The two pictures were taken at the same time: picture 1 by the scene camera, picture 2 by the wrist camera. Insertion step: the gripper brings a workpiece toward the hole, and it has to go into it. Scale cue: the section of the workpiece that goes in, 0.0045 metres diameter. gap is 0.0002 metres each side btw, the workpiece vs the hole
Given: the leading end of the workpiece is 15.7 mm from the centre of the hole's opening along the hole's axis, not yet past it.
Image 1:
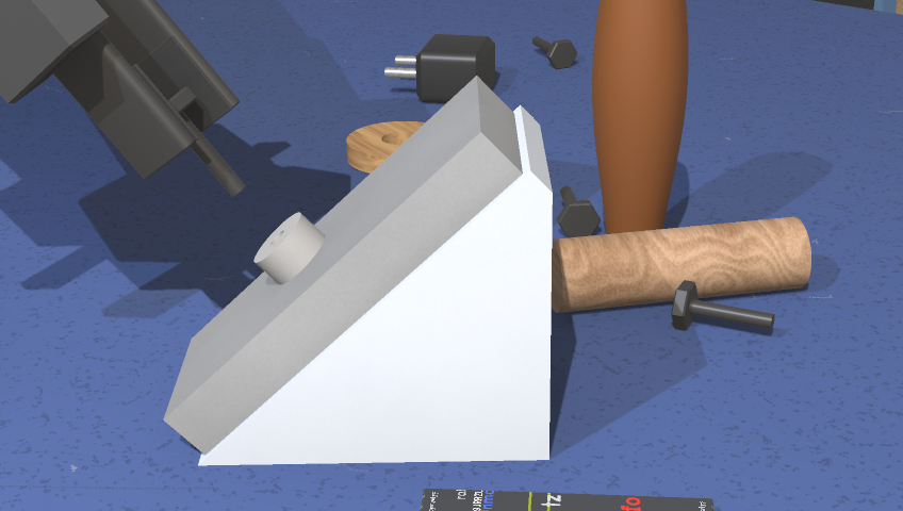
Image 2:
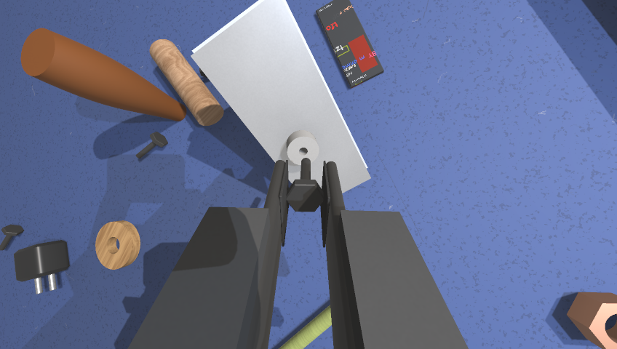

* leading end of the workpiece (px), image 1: (239, 191)
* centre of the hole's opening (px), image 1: (277, 237)
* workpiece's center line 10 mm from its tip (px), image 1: (213, 161)
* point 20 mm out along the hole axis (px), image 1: (220, 185)
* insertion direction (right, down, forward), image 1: [0.69, 0.66, 0.29]
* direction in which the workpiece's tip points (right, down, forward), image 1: [0.62, 0.76, 0.21]
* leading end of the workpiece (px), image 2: (305, 161)
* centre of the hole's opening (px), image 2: (303, 151)
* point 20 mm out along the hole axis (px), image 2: (308, 171)
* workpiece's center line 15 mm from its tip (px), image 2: (305, 179)
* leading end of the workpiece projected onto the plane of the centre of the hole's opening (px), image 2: (302, 147)
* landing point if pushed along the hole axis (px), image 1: (283, 232)
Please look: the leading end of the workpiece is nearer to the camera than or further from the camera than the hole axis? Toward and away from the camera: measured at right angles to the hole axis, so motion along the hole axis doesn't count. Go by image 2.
nearer
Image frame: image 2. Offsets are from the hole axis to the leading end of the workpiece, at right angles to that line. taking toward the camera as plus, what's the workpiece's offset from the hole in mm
+2.6 mm
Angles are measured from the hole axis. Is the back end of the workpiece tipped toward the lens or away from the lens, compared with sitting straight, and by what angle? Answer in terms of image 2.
Toward the lens, 3°
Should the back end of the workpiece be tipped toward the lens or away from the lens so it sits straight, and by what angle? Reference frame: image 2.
Away from the lens, 3°
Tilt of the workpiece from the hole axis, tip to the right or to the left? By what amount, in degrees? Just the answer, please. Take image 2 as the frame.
right, 8°
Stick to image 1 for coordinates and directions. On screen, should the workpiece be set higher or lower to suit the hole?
lower
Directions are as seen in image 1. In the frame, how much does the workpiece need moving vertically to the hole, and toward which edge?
2.1 mm, toward the bottom edge
